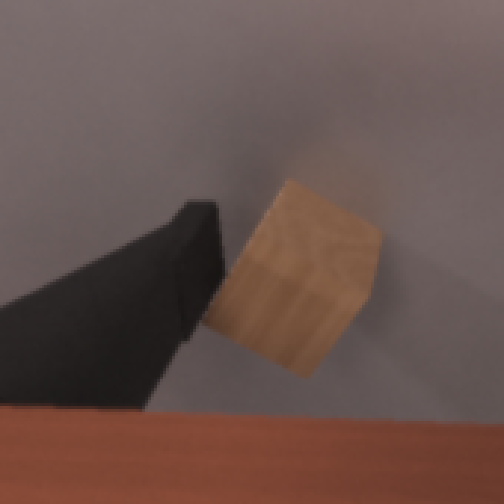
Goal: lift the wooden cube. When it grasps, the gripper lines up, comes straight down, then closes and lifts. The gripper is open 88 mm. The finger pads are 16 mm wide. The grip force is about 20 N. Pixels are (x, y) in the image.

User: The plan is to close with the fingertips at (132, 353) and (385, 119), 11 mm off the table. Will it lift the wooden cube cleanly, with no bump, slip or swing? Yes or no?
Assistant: Yes
